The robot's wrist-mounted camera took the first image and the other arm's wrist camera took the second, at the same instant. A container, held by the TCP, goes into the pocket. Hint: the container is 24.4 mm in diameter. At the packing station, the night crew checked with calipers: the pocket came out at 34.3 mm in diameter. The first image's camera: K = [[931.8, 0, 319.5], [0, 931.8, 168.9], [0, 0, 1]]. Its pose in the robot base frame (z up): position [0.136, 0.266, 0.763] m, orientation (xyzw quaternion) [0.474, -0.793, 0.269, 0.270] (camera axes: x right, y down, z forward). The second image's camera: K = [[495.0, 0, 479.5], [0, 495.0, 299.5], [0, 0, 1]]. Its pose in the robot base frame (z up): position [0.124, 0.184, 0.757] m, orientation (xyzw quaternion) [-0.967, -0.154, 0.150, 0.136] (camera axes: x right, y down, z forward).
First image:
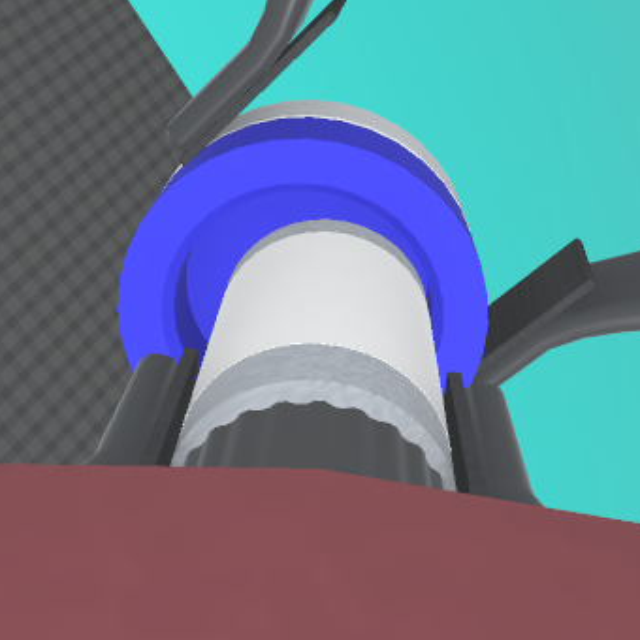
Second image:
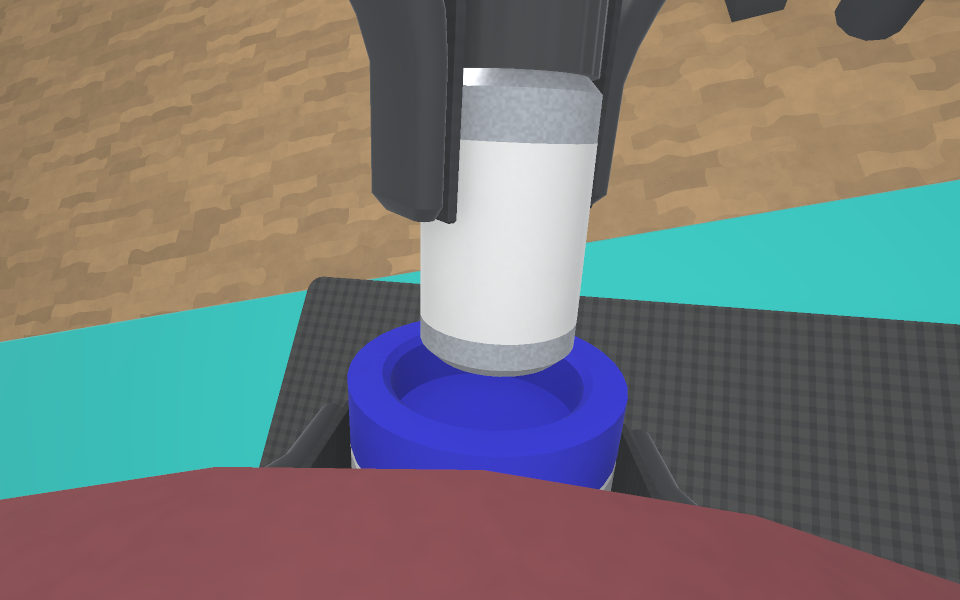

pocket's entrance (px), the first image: [301, 318]
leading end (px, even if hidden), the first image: [325, 307]
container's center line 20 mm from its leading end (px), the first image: [319, 394]
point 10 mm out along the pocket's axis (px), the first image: [296, 354]
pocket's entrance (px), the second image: [487, 368]
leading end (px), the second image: [496, 345]
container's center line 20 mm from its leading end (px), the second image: [503, 223]
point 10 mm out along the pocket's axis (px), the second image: [491, 316]
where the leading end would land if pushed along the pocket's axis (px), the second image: [493, 386]
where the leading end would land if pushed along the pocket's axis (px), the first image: [327, 282]

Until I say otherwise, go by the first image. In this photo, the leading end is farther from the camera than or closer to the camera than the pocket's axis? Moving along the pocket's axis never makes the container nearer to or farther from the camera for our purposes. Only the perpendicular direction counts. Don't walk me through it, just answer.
closer

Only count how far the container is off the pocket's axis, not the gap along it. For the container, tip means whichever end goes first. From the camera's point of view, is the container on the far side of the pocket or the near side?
The near side

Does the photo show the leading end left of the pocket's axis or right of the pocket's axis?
right

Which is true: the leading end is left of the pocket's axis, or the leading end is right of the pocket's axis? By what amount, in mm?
3 mm right

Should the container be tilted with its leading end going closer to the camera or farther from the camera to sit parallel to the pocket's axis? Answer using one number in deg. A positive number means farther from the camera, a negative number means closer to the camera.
1

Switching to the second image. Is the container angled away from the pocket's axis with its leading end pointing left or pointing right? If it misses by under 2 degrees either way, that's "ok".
ok

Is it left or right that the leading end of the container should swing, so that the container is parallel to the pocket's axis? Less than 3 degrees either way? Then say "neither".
neither
